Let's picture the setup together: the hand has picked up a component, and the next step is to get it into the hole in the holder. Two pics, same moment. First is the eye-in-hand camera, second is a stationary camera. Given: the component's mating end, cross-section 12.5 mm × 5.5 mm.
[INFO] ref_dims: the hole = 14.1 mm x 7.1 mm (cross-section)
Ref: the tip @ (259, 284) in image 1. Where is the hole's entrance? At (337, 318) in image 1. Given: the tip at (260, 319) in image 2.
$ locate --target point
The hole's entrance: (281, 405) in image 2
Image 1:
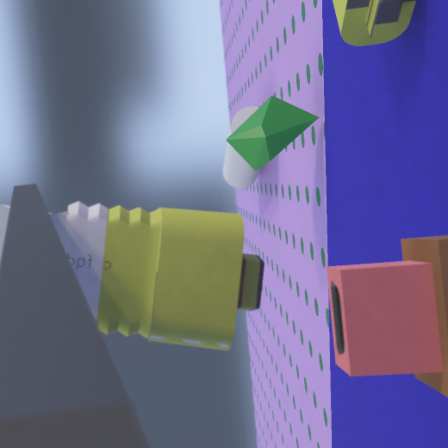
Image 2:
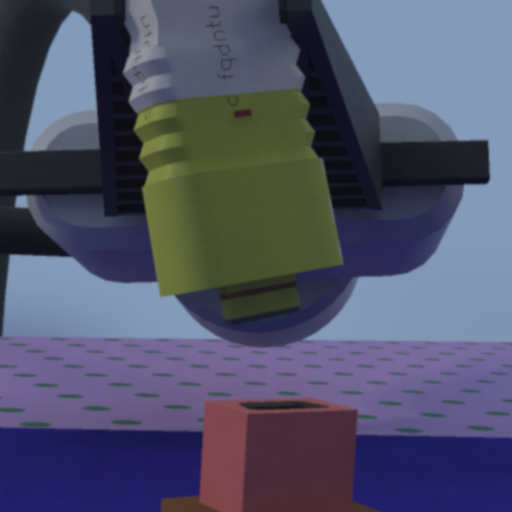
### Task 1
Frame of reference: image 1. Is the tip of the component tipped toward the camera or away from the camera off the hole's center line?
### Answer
Away
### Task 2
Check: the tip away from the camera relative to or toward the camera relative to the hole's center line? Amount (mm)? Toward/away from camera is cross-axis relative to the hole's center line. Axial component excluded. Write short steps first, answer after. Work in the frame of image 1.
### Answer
Image 1: tip at (259, 284), hole at (337, 318)
Image 2: tip at (260, 319), hole at (281, 405)
Let g be the gap along the axis, d the offset away from image 1's camera, and s the offset downward in image 1
s ≈ -8.3 mm
In image 1 it looks 15.0 mm out along the axis: 0.98 g + 0.19 d = 15.0
In image 2 it looks -4.1 mm across the axis (right is positive): 0.61 d + 0.79 s = -4.1
Solving: g = 14.5 mm, d = 4.0 mm
Answer: 4.0 mm away
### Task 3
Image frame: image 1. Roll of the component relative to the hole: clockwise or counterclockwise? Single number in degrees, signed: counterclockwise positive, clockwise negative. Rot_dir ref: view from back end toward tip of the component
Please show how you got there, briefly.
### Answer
Across its tip, its midline runs from (256, 310) to (262, 257)
Matched to the hole, that would run from (256, 310) to (261, 257)
So it's rolled about 2° clockwise
Answer: -2
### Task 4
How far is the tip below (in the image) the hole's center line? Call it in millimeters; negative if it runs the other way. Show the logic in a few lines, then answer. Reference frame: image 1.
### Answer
Tip at (259, 284), hole at (337, 318)
Gap along the axis ≈ 14.6 mm
Pushed straight in, it lands at (329, 279)
Its miss has a component of 40.0 px up in the image
Scale that way ≈ 4.81 px/mm
Offset = 40.0 / 4.81 = 8.3 mm
Answer: -8.3
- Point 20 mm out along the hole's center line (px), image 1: (238, 324)
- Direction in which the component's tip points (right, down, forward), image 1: [0.99, 0.10, -0.02]
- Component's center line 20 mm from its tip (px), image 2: (237, 193)
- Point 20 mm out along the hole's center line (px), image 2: (288, 284)
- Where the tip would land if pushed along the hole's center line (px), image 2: (255, 411)
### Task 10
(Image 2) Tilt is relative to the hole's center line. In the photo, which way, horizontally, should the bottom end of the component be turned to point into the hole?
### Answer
Left
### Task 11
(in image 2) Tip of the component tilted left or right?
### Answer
Right
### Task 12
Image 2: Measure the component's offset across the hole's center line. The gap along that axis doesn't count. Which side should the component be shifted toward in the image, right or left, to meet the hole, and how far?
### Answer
Right, 4.1 mm
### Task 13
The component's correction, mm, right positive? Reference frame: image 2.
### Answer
4.1 mm
